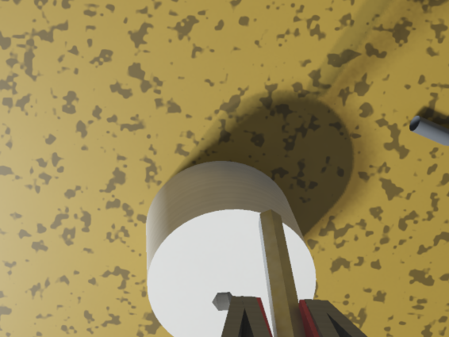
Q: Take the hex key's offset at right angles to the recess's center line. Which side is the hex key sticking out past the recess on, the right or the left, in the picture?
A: right

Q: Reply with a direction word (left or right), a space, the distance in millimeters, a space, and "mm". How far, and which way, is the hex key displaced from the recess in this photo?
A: right 14 mm

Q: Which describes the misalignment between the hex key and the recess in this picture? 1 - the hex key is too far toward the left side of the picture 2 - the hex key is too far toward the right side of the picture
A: 2

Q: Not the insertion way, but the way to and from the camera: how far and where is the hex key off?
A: 19 mm too close to the camera

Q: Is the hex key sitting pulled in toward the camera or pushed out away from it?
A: Pulled in toward the camera, 19 mm.

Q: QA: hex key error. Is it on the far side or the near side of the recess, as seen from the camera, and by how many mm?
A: Near side, 19 mm

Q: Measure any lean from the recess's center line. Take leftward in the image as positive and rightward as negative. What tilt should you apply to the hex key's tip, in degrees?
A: 5°

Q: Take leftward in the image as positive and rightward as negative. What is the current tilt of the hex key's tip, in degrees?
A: -5°

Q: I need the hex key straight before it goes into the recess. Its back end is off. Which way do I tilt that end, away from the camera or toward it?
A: Away from the camera.

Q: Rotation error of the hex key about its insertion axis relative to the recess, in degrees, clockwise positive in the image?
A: -22

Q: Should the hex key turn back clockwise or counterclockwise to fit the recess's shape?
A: clockwise

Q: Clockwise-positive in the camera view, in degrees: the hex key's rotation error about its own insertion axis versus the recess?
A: -22°
